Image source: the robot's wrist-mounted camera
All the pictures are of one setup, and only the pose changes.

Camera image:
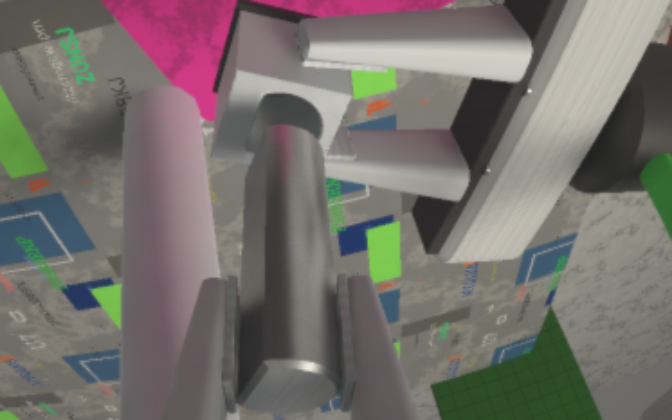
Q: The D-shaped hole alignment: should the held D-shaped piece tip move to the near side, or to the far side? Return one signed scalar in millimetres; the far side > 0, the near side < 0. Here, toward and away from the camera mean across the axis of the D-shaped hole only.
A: 0.4
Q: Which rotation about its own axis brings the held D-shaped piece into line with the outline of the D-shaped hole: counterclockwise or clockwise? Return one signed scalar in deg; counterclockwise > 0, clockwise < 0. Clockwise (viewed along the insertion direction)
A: 2
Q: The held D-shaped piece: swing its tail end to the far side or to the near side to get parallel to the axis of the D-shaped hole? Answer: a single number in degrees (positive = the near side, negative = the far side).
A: 0
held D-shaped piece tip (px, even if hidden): [279, 155]
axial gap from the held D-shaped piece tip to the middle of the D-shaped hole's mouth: 11.2 mm

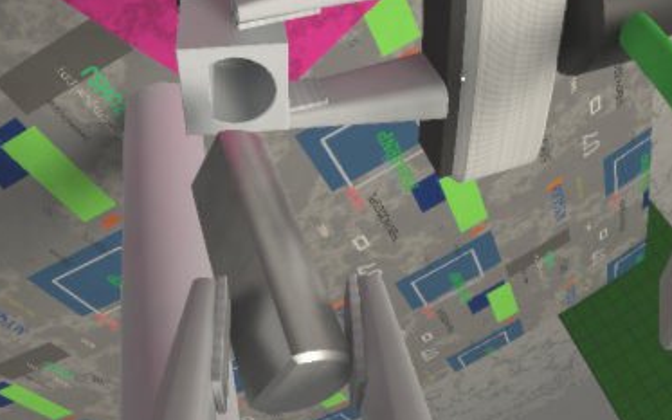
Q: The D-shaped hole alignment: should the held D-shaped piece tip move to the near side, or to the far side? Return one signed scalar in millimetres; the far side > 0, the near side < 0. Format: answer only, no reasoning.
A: -1.5
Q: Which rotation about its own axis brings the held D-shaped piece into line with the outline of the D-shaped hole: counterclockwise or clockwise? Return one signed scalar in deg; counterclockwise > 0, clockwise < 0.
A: 27
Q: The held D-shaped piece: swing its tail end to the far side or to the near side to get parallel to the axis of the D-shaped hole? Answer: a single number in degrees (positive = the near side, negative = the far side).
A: -1
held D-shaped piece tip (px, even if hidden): [226, 161]
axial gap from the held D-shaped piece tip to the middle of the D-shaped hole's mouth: 27.9 mm

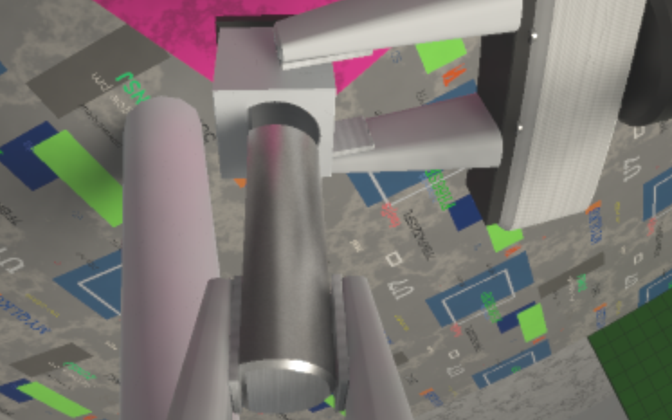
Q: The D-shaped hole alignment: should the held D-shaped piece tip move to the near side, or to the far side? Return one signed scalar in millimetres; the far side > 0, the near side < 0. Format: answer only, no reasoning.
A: 0.0
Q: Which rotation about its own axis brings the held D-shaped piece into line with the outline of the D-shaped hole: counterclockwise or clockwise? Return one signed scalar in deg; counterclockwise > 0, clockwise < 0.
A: 0
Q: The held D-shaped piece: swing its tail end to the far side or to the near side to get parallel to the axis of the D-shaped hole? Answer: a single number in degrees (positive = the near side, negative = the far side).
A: 0
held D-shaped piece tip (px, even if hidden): [275, 155]
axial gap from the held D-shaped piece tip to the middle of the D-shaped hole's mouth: 7.1 mm

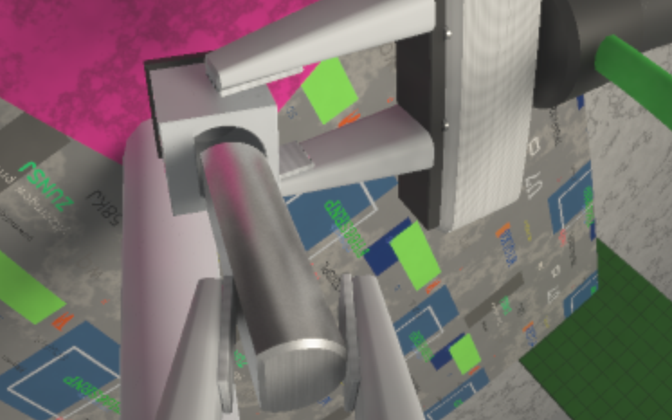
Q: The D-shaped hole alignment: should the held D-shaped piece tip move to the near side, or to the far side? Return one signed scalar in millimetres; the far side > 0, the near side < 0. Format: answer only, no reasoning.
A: 0.4
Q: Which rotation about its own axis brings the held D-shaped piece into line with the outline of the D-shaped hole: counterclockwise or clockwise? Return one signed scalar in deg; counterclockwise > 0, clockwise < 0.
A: 0
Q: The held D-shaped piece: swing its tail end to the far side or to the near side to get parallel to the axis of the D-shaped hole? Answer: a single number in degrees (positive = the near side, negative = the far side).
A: 0
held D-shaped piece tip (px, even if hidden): [227, 176]
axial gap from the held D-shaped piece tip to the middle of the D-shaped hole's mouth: 6.3 mm

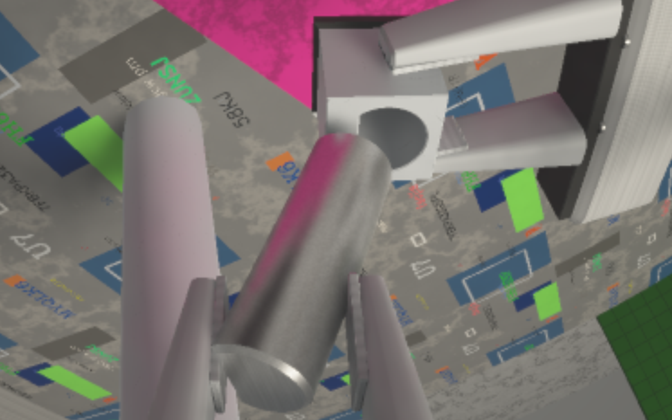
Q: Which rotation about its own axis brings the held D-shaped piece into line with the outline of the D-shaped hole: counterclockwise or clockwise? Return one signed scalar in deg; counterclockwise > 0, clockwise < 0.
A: -16
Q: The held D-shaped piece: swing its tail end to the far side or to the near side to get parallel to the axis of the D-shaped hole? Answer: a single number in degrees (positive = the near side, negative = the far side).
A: -9
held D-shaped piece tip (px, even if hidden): [350, 165]
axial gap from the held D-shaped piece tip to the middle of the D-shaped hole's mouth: 7.3 mm

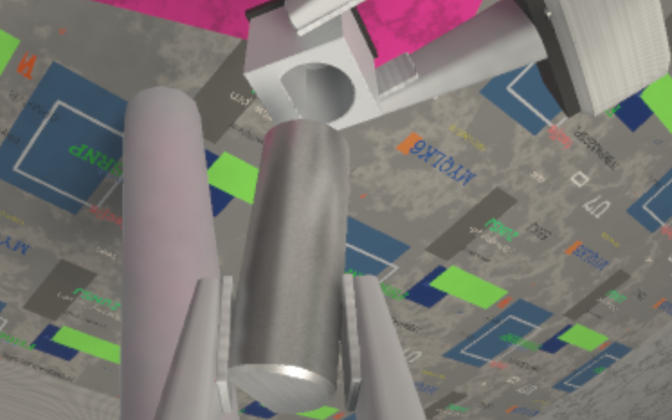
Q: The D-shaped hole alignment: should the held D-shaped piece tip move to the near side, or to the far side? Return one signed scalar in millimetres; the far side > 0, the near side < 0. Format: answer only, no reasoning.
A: 5.7
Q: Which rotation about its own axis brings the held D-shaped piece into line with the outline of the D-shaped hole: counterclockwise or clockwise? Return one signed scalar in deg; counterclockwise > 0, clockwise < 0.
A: -4
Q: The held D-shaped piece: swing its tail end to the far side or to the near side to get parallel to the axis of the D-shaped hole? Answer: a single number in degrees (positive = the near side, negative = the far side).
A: 2
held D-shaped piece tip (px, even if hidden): [305, 149]
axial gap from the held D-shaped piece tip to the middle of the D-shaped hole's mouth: 29.1 mm

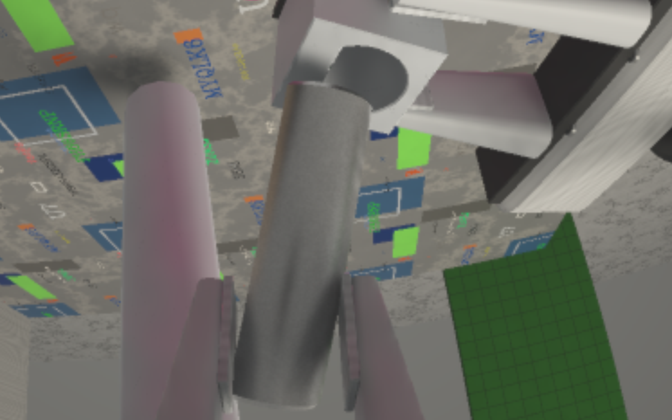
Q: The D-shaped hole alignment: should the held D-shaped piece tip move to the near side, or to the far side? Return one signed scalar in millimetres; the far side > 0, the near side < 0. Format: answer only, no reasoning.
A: 1.2
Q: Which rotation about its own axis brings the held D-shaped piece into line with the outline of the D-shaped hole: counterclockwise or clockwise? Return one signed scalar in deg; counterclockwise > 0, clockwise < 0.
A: -22
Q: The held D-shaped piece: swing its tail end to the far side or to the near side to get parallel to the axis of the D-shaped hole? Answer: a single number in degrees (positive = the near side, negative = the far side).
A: 23
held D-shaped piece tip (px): [321, 96]
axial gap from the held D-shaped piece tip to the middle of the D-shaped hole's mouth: 5.0 mm

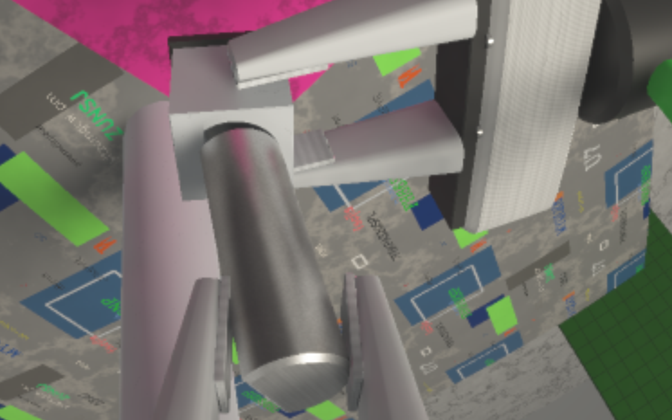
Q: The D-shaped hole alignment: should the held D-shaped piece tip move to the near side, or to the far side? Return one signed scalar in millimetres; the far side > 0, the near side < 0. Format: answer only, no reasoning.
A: 2.0
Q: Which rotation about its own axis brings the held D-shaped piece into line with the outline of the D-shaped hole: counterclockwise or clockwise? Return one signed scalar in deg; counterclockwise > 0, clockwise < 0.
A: -24
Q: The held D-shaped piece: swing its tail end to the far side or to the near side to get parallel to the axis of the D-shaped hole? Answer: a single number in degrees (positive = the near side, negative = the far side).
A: -1
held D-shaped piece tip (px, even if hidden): [238, 160]
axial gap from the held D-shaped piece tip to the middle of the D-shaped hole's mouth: 3.3 mm
